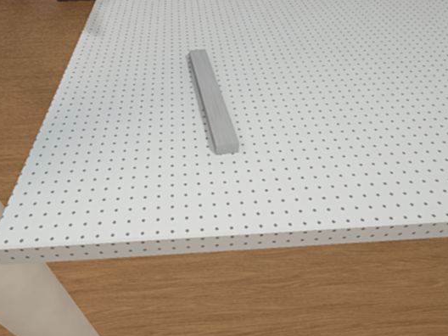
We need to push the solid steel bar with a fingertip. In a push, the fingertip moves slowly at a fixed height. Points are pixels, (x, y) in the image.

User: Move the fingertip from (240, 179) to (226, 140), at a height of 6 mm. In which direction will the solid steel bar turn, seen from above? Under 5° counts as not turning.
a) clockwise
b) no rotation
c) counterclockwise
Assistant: b
